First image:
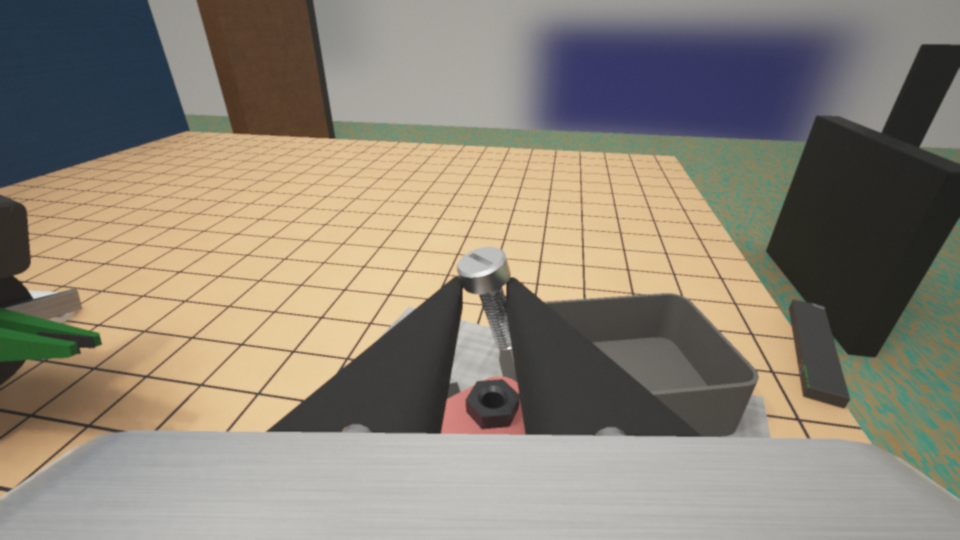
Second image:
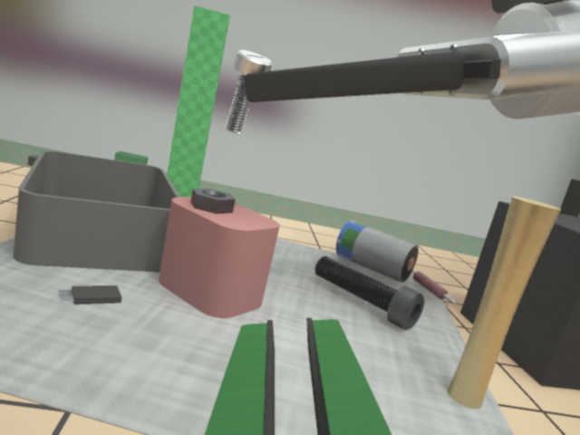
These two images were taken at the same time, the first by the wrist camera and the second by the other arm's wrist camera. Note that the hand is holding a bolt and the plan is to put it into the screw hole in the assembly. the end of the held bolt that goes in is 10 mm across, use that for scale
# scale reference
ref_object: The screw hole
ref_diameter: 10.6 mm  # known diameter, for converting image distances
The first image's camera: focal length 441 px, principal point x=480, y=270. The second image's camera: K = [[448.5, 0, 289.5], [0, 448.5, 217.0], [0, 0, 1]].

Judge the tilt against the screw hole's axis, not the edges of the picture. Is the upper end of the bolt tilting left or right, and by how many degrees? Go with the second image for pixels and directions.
Right, 5 degrees

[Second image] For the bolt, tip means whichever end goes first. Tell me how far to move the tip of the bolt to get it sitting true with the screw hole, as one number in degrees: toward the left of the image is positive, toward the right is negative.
-5°

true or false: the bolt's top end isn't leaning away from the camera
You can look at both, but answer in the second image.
true

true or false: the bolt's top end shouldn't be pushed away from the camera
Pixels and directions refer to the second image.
false

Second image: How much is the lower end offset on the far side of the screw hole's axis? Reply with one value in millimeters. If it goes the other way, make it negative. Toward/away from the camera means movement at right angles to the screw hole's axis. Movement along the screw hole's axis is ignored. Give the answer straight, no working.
5.9
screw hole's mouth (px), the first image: x=492, y=397
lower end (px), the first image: x=507, y=342
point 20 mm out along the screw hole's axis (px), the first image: x=493, y=364
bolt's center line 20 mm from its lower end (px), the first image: x=495, y=305
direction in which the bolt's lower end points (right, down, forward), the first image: [0.27, 0.80, 0.53]
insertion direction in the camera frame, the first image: [0.00, 0.86, 0.51]
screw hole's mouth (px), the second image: x=214, y=193
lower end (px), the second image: x=233, y=130
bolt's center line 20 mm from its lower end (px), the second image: x=243, y=96
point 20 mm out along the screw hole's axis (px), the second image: x=220, y=159
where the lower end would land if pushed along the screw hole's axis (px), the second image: x=221, y=193
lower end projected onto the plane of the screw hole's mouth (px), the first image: x=504, y=404
